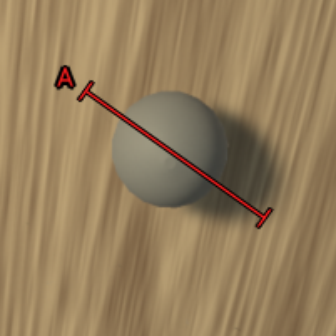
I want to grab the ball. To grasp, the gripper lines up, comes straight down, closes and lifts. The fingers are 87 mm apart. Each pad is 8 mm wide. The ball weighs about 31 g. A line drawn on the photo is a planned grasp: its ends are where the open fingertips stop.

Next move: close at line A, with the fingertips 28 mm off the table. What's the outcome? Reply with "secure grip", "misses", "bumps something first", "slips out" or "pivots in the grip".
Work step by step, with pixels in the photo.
Open fingertips: (85, 91) and (264, 217)
Way in: clear.
The fingers overlap it by 18 mm from their tips.
Width at the pads: 44 mm
Once gripped, the pads press on it about 10° from head-on.
Weight: about 31 g
Center of mass: (169, 149), 1 mm horizontally from the middle of where it's gripped
The pads can hold that.
Answer: secure grip
